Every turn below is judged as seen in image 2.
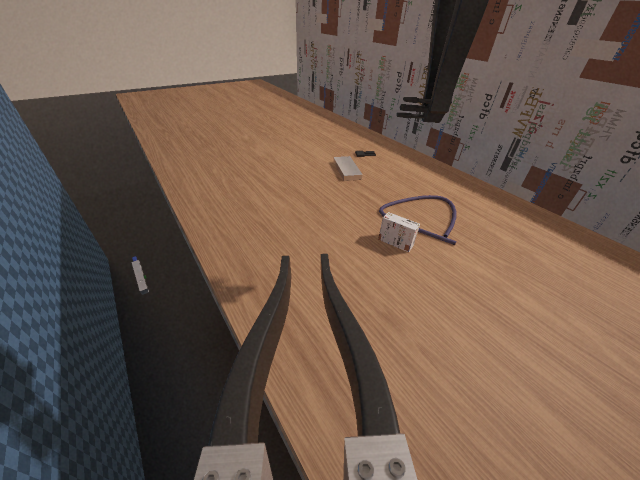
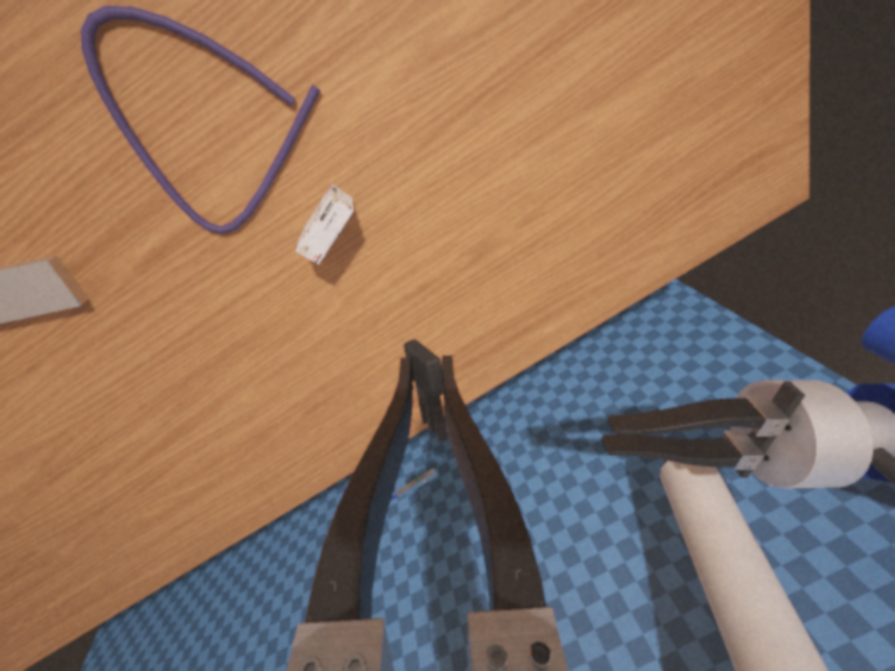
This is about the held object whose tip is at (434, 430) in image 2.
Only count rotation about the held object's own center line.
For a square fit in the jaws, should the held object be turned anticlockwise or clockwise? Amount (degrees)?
Clockwise, 29 degrees
